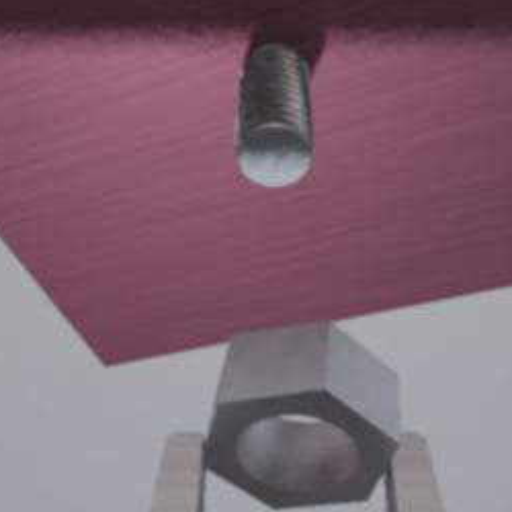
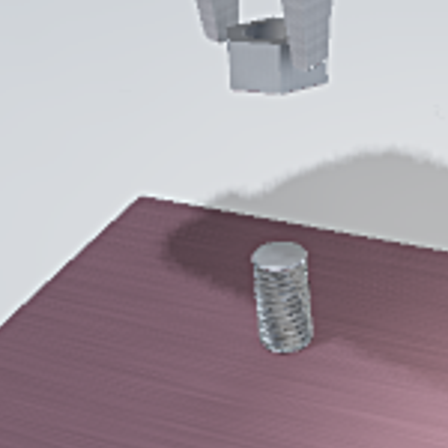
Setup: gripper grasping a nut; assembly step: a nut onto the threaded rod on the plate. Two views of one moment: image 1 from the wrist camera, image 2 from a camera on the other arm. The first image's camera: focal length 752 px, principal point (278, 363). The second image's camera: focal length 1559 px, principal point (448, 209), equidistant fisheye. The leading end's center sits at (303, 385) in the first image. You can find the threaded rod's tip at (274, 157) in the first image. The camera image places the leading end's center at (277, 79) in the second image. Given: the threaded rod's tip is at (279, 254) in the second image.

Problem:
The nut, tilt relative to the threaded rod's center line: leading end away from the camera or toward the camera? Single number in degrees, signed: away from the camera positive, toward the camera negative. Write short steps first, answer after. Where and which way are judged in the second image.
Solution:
Leading end at (277, 79)
10 mm back along its center line: (274, 21)
If it were straight, that would be at (274, 24)
The difference has a component of 3.3 px away from the camera
At about 2.33 px/mm, that's 3.3 / 2.33 = 1.4 mm
Its tail end leans asin(1.4 / 10) = 8° that way, so its leading end points toward the camera
Final answer: -8

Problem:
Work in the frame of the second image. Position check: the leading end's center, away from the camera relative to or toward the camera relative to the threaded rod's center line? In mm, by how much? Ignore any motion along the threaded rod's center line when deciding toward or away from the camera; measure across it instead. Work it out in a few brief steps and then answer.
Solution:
The second image: leading end at (277, 79), threaded rod at (279, 254)
The first image: leading end at (303, 385), threaded rod at (274, 157)
Let g be the gap along the axis, d the offset away from the second image's camera, and s the offset to the right in the second image
s ≈ 2.0 mm
In the second image it looks 29.1 mm out along the axis: 0.86 g + 0.52 d = 29.1
In the first image it looks 21.2 mm out along the axis: 0.6 g - 0.56 d - 0.57 s = 21.2
Solving: g = 35.2 mm, d = -2.2 mm
Final answer: toward, 2.2 mm

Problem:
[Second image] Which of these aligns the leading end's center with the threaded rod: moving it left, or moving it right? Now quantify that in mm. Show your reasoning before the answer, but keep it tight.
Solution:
Leading end at (277, 79), threaded rod at (279, 254)
Gap along the axis ≈ 35.2 mm
Pushed straight on, it lands at (291, 259)
Its miss has a component of 11.4 px right
Scale that way ≈ 5.61 px/mm
Offset = 11.4 / 5.61 = 2.0 mm
Final answer: left, 2.0 mm
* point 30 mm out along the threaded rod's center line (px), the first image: (273, 343)
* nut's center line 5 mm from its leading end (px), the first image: (299, 425)
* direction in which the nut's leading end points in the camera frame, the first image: [0.09, -0.71, 0.69]
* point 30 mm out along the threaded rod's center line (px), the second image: (267, 103)
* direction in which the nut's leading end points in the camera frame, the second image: [0.02, 0.93, 0.36]
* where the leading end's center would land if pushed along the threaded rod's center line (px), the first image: (297, 158)
